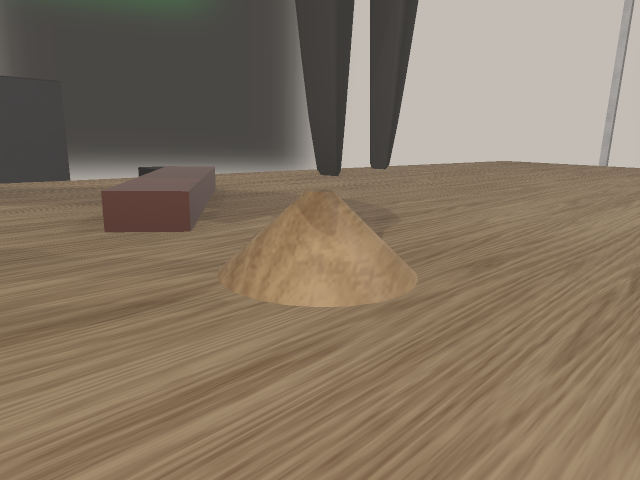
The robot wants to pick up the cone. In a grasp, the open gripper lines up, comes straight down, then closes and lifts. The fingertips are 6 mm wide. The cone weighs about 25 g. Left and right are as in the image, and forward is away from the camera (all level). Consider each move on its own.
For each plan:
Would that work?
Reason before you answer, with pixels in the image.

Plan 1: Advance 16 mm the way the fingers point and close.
Open fingertips: (329, 229) and (375, 213)
Their height above the table: 20 mm
Way in: clear.
The fingers overlap it by 3 mm from their tips.
They only catch its edge, so the first finger pushes it aside.
Answer: No

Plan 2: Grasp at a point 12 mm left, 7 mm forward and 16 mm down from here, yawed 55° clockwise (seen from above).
Open fingertips: (265, 217) and (371, 217)
Their height above the table: 19 mm
Way in: clear.
The fingers overlap it by 9 mm from their tips.
They meet a corner or a slope.
That's too steep for friction to hold.
Answer: No
